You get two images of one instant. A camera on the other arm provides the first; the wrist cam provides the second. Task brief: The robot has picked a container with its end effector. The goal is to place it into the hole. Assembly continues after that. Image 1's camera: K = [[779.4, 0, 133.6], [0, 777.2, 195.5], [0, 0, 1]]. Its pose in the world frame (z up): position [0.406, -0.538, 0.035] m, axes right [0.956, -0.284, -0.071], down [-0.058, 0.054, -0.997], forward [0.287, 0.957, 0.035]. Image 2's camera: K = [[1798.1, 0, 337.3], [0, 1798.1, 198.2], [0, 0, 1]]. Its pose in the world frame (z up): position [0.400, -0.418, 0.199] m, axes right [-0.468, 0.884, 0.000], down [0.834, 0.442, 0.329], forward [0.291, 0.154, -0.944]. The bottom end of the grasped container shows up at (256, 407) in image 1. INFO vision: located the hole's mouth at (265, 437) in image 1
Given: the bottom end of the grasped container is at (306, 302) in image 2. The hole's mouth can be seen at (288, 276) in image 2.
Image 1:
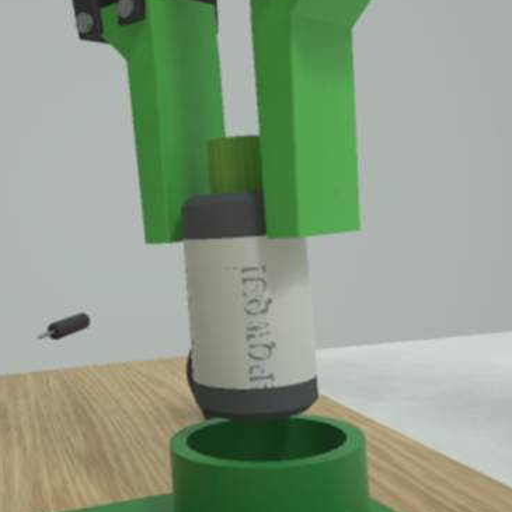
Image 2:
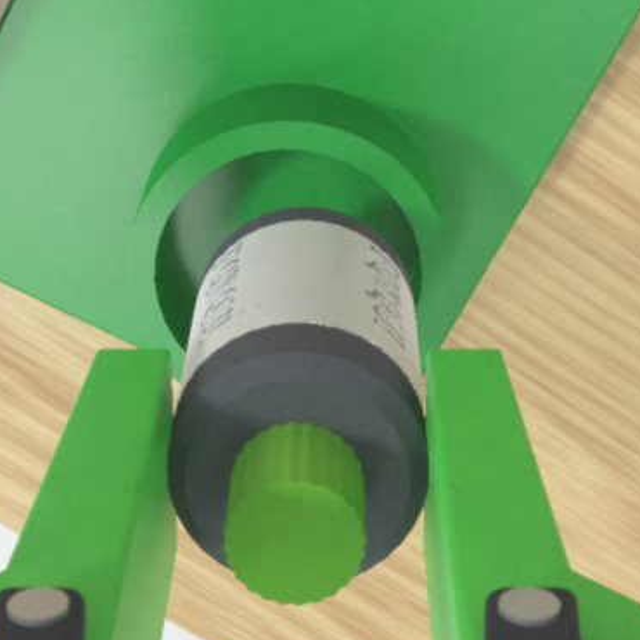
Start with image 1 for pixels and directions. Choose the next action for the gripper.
It's lined up and straight, so guide it straight in.
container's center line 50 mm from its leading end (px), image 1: (239, 178)
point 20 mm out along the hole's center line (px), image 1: (257, 343)
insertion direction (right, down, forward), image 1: [0.07, 1.00, -0.04]
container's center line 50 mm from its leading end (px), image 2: (296, 498)
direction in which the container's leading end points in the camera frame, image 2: [0.00, -0.33, 0.94]
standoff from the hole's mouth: 5.9 mm
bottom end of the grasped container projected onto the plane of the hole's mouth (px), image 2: (306, 284)
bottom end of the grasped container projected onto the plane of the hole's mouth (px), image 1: (259, 434)
